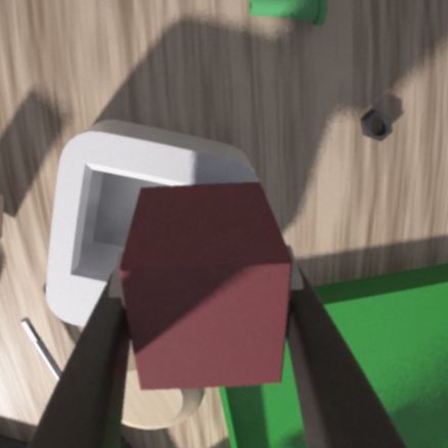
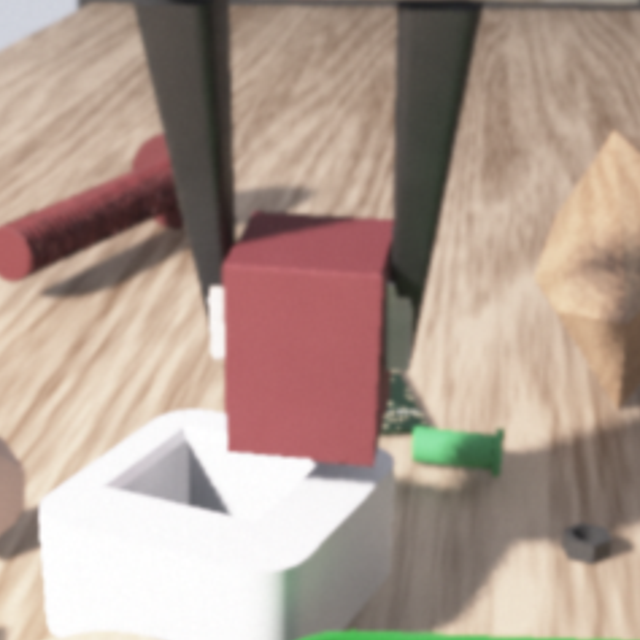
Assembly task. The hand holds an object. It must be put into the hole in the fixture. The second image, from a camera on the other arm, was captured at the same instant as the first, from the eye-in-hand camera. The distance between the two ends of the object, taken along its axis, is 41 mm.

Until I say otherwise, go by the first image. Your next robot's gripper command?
Tilt the object's rear end 5 degrees nearer to the camera, pivoting on its leading end. Turn it 16 degrees clockwise, as seen from its rear end. Shift the object 18.6 mm to the left and 6.7 mm further from the camera. Then push it straight in.
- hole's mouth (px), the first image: (135, 233)
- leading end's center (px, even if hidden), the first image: (202, 236)
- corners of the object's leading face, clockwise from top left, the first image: (142, 188), (257, 182), (255, 280), (153, 285)
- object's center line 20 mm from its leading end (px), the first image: (205, 275)
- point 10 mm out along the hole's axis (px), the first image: (131, 246)
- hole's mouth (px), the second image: (216, 470)
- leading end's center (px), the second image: (310, 425)
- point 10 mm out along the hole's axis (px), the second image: (216, 427)
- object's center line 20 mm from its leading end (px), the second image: (312, 338)
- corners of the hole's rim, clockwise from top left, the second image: (113, 484), (187, 429), (315, 456), (249, 516)
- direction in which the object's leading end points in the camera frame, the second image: [0.01, 0.85, 0.52]
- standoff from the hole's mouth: 10.9 mm
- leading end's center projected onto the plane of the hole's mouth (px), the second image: (309, 472)
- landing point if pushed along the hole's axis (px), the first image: (202, 222)
